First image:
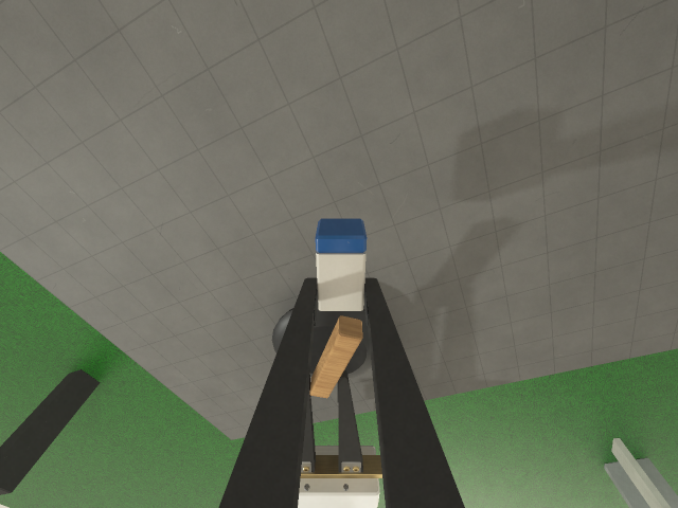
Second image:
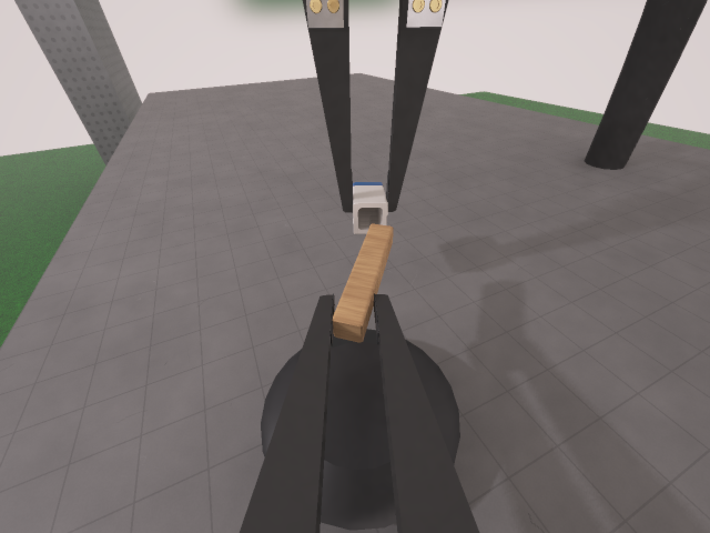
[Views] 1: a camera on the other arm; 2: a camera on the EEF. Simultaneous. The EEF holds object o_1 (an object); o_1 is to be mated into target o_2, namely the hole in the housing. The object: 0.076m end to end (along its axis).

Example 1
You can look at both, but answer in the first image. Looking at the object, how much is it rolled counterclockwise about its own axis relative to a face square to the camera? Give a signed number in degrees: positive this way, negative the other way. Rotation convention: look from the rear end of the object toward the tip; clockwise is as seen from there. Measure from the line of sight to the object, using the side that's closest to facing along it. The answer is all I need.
-22

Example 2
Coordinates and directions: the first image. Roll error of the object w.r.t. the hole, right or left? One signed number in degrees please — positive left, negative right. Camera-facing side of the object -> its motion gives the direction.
0

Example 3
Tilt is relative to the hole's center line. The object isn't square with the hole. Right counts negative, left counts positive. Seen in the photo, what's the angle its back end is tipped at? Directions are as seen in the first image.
17°

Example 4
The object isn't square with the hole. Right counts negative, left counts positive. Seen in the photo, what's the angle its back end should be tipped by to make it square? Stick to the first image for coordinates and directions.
-17°

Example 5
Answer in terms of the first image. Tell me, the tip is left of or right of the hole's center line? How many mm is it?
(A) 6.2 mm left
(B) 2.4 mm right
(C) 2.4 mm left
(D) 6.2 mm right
D

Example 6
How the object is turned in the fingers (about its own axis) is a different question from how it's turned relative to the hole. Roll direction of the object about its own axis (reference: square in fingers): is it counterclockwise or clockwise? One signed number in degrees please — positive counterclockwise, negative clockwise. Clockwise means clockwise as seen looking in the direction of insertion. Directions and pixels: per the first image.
1

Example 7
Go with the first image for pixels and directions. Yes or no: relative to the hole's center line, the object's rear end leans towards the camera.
no
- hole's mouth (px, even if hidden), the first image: [340, 297]
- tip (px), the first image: [351, 326]
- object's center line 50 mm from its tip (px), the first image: [328, 369]
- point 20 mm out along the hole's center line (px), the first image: [340, 325]
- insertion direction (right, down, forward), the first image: [0.00, -0.88, -0.47]
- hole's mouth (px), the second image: [370, 218]
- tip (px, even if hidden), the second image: [381, 233]
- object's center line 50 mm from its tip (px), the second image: [361, 290]
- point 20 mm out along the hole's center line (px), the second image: [372, 232]
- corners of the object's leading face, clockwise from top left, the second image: [371, 223], [392, 226], [391, 243], [371, 240]
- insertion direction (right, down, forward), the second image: [-0.02, -0.56, 0.82]
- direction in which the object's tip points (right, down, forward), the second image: [0.27, -0.68, 0.69]
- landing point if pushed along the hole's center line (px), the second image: [379, 219]
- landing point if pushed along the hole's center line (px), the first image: [351, 297]

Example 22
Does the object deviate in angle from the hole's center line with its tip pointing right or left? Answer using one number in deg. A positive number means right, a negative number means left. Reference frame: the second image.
18

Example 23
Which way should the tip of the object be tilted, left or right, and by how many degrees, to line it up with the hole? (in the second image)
Left, 18 degrees

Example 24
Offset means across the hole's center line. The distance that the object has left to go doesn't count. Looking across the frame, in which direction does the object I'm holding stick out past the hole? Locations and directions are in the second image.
To the right.

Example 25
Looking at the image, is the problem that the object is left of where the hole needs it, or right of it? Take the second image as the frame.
It's right of it.
